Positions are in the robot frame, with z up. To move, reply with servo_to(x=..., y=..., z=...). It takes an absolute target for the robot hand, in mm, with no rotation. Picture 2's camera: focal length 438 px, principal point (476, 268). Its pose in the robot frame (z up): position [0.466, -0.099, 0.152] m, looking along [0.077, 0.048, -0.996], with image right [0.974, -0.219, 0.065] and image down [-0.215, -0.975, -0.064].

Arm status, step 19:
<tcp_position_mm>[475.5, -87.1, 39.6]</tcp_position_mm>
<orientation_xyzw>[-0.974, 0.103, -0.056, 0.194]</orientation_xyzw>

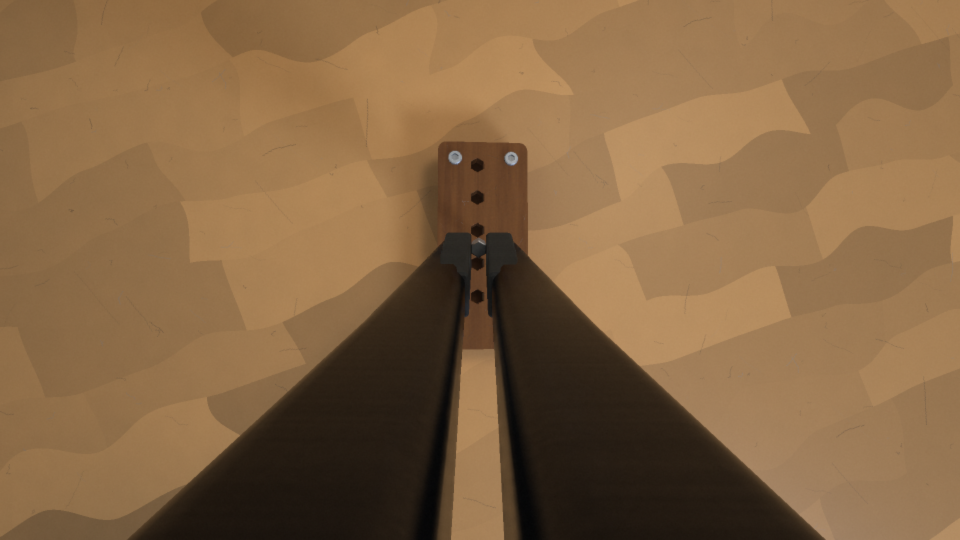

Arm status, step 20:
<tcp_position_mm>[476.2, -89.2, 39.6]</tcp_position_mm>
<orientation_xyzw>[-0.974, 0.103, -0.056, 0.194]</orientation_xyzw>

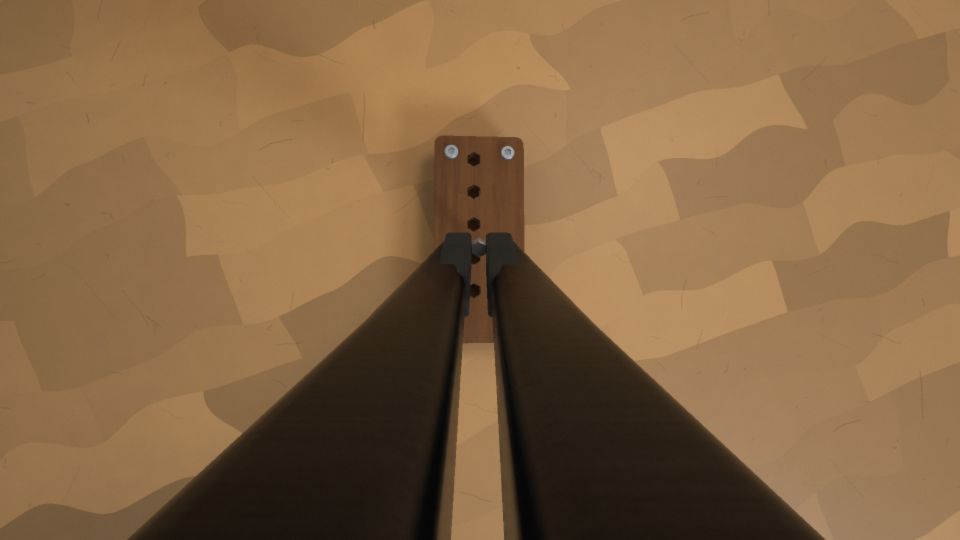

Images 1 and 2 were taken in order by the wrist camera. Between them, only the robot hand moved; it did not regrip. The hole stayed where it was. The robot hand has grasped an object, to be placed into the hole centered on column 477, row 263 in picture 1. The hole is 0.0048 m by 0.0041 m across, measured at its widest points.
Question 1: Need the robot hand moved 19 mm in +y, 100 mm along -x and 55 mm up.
servo_to(x=376.2, y=-70.2, z=94.6)
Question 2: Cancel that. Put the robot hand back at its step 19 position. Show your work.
Now at [476.2, -89.2, 39.6]
Move by [-0.7, 2.1, 0.0]
x: 476.2 - 0.7 = 475.5
y: -89.2 + 2.1 = -87.1
z: 39.6 + 0.0 = 39.6
Answer: servo_to(x=475.5, y=-87.1, z=39.6)
